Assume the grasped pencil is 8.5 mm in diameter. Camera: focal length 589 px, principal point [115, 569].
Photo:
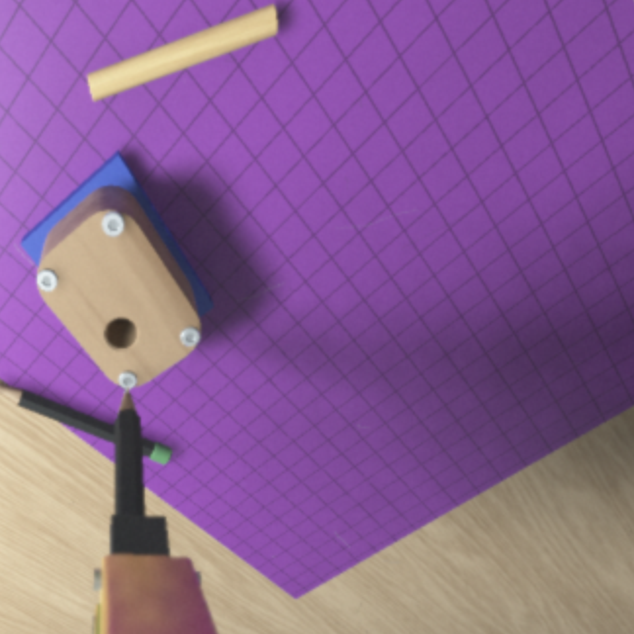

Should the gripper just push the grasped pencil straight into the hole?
No. Swing the grasped pencil's tail end 2° toward the viewer, pivoting on its leading end. Shift the grasped pencil 1 mm to the left and 14 mm toward the viewer. Then push it straight in.
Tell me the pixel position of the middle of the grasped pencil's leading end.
[127, 387]
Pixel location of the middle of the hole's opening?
[121, 334]
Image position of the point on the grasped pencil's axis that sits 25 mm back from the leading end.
[128, 431]
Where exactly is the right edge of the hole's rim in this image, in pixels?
[137, 334]
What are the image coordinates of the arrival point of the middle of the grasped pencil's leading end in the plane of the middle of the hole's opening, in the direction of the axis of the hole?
[126, 372]
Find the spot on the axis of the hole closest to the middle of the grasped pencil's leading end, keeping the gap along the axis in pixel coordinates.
[121, 349]
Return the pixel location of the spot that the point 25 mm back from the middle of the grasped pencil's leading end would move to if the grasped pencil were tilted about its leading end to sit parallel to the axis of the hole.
[128, 428]
